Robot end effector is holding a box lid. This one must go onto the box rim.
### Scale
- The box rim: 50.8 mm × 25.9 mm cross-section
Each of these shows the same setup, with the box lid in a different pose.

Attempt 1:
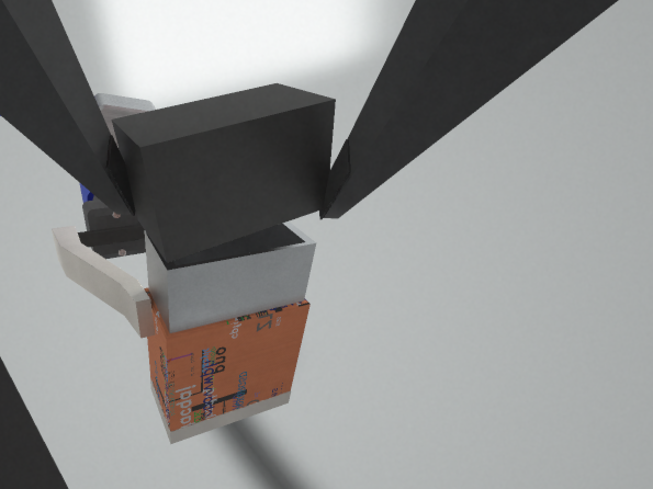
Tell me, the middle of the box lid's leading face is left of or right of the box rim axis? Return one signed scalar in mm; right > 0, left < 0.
-0.4

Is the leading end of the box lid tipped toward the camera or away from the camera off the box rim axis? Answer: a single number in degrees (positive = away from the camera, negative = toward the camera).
4

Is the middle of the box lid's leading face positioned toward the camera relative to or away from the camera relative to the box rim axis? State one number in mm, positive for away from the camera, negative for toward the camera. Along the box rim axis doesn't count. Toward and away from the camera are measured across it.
2.9

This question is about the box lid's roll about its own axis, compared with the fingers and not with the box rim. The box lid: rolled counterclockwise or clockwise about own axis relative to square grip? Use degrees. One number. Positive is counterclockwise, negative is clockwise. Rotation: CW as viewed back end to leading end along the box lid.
27

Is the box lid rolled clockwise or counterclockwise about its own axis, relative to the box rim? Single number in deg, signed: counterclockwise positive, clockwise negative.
2

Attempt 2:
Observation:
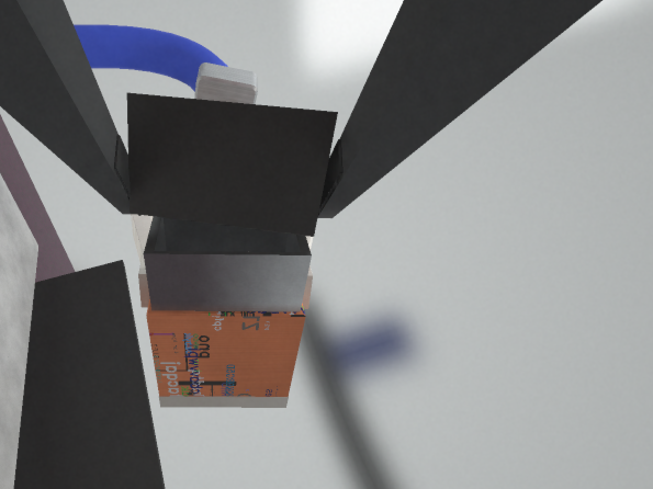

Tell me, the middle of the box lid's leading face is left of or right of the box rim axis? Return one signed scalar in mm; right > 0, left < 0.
-0.2

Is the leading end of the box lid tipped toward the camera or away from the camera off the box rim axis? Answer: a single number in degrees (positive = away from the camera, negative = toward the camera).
-15

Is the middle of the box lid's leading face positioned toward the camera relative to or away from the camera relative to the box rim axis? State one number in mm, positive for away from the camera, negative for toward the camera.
3.1

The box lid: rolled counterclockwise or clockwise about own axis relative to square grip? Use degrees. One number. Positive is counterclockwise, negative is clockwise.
-9

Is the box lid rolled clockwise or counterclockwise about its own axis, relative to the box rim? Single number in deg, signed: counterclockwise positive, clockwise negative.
-10

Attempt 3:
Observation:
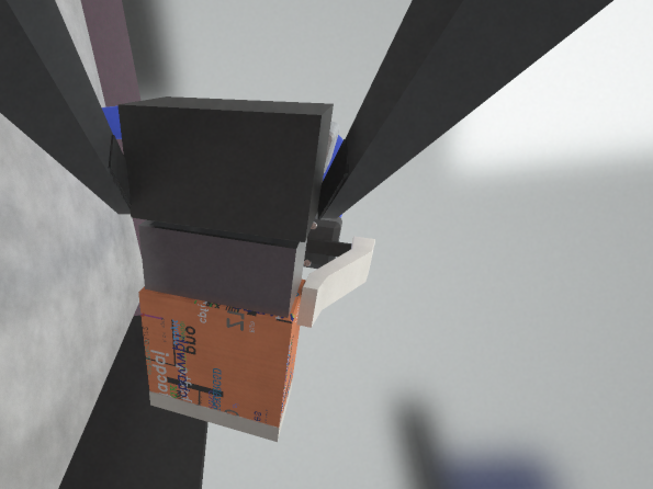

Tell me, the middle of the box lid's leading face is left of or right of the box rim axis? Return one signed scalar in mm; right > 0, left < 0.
0.5

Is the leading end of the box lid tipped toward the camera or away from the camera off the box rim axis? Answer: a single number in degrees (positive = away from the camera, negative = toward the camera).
0

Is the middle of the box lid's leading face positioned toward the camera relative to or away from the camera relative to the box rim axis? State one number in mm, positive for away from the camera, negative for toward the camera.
-0.3

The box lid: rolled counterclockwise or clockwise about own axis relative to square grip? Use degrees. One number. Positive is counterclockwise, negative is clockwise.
-18

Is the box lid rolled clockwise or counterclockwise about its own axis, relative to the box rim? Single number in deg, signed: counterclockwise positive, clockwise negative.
0

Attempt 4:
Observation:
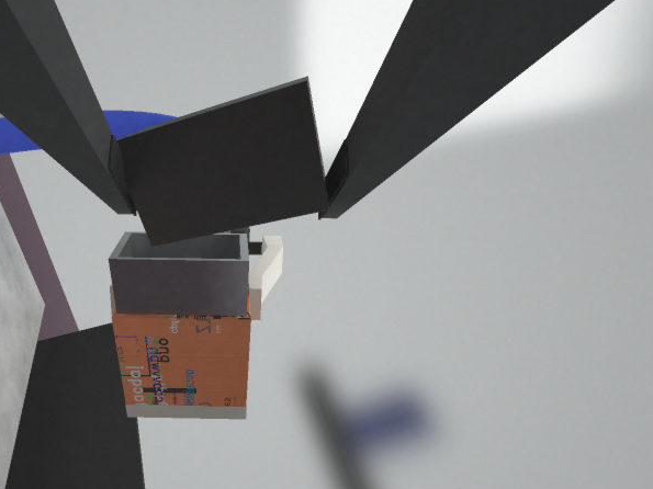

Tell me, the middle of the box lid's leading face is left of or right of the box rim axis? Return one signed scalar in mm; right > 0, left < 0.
21.1

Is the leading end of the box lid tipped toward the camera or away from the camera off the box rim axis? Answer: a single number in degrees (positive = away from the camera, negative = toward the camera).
-4

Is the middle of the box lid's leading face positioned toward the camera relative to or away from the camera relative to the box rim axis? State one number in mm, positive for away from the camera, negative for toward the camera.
-18.0

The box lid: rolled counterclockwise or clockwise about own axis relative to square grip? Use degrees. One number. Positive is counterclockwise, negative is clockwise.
-11

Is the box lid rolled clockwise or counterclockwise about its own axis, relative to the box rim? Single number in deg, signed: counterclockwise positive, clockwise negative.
-10

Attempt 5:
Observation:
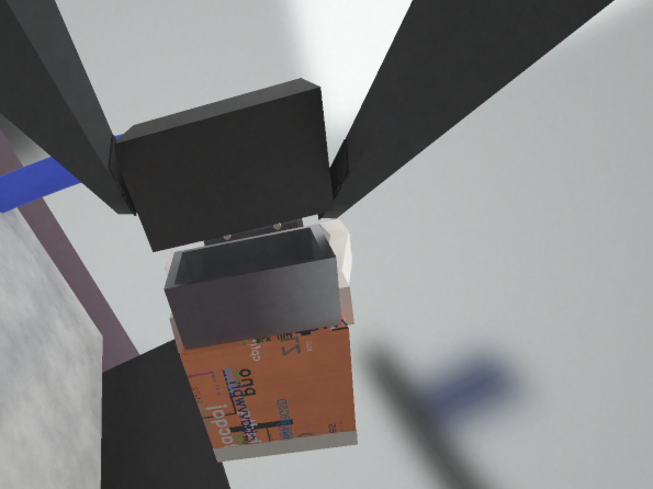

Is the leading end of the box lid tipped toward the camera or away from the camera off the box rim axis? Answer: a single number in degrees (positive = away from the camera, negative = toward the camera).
2

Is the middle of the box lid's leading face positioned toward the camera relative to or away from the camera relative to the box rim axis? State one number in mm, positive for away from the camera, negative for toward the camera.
9.0

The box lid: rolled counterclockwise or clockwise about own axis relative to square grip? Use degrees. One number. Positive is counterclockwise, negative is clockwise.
0

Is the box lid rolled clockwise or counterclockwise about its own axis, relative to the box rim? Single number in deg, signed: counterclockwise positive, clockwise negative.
0

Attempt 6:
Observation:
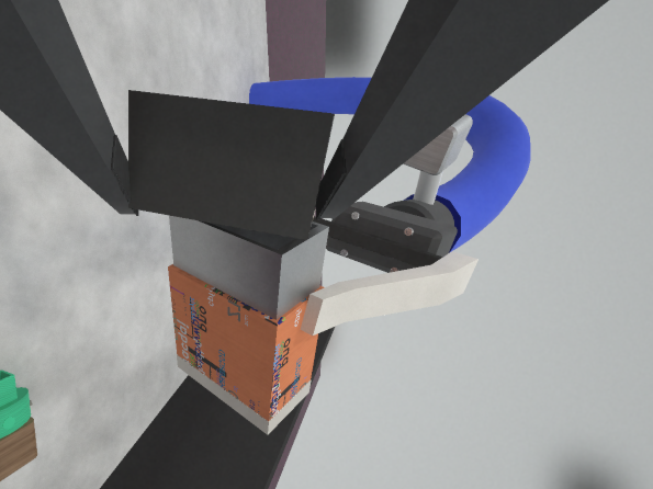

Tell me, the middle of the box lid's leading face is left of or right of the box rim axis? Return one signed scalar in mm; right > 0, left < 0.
-6.0

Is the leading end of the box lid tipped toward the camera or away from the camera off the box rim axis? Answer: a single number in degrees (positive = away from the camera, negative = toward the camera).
-9

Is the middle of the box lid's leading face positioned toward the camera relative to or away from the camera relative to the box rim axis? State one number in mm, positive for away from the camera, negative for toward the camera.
-6.8

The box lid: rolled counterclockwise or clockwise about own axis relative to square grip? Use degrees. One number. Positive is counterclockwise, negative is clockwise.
-14

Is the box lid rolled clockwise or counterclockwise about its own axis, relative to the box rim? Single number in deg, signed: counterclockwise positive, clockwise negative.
28

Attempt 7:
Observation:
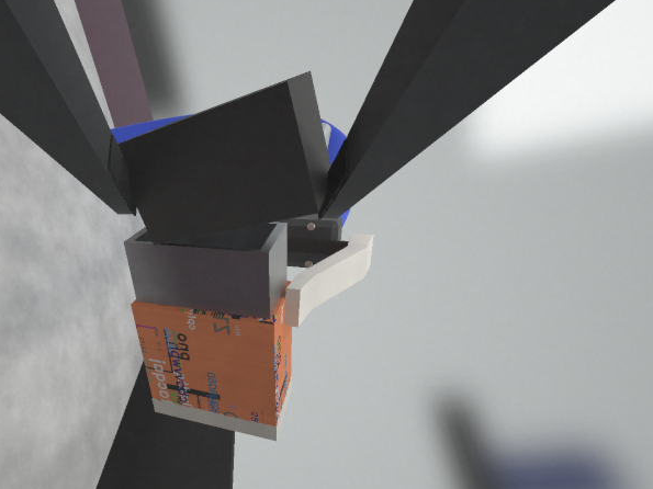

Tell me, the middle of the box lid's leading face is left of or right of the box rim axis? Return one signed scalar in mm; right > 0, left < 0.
12.7

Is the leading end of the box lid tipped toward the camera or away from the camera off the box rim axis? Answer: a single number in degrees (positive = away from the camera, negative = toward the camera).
-3

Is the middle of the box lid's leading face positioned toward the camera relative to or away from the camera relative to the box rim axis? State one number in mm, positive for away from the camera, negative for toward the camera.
-5.3

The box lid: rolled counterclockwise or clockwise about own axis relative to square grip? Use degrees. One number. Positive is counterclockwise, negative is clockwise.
-21

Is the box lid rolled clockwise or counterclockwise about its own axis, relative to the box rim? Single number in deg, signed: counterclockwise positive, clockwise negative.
-1
